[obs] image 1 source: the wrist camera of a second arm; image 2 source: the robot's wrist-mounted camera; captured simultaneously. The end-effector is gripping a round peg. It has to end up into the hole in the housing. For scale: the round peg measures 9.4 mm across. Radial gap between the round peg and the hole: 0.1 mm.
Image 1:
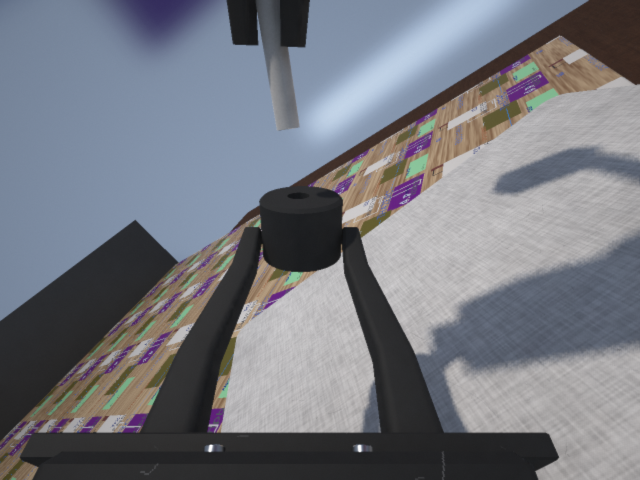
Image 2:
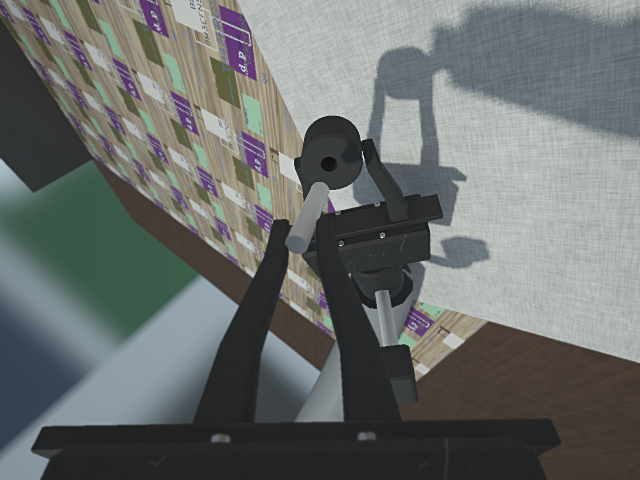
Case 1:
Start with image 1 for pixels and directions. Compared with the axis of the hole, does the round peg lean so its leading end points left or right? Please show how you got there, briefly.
Leading end at (288, 129)
30 mm back along its center line: (275, 46)
If it were straight, that would be at (285, 43)
The difference has a component of 10.6 px left
At about 2.69 px/mm, that's 10.6 / 2.69 = 3.9 mm
Its back end leans asin(3.9 / 30) = 7° that way, so its leading end points right
So: Right
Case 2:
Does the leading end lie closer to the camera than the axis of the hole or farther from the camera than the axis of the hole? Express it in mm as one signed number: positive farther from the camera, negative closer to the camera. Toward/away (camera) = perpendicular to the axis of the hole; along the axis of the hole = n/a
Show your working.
Image 1: leading end at (288, 129), hole at (298, 195)
Image 2: leading end at (320, 190), hole at (329, 164)
Let g be the gap along the axis, d the offset away from image 1's camera, and s the offset to the right in image 1
s ≈ -3.4 mm
In image 1 it looks 26.9 mm out along the axis: 0.96 g + 0.29 d = 26.9
In image 2 it looks 13.0 mm out along the axis: 0.48 g - 0.81 d - 0.33 s = 13.0
Solving: g = 27.5 mm, d = 1.6 mm
So: +1.6
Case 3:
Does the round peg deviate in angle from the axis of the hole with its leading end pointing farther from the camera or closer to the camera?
Closer
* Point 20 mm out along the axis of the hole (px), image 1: (297, 148)
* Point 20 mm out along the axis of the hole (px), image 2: (328, 183)
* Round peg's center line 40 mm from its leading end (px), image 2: (300, 235)
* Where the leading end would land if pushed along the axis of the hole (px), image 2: (322, 163)
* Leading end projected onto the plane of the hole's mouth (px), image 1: (290, 194)
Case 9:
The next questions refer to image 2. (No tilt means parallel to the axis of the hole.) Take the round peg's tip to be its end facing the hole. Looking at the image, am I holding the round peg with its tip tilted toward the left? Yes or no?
No
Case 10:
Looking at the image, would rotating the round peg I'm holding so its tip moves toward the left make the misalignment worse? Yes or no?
No
